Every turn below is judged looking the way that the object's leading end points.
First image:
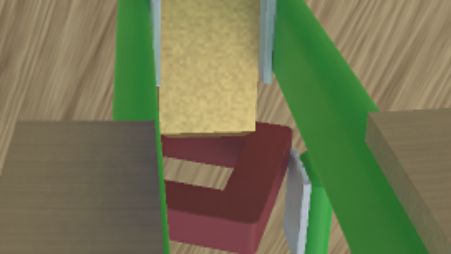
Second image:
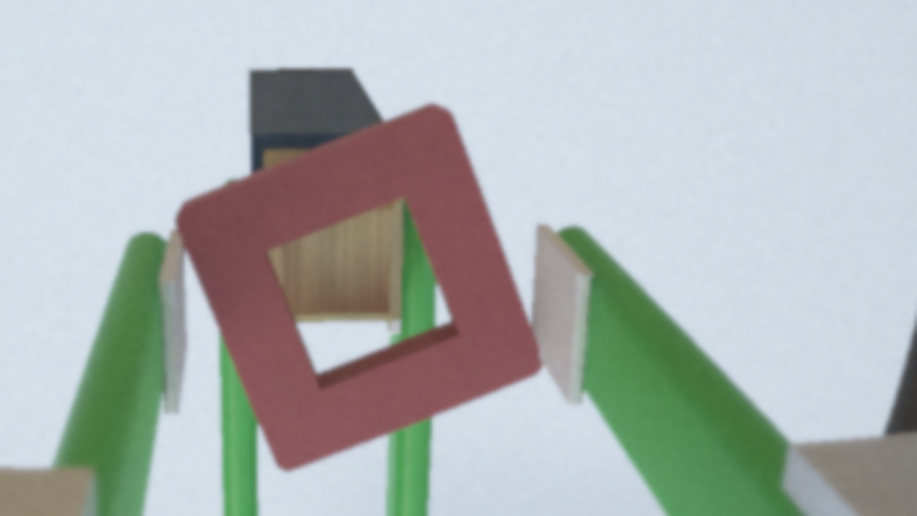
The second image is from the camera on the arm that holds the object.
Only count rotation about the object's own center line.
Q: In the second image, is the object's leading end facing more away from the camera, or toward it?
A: Away

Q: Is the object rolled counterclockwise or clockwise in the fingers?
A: Counterclockwise
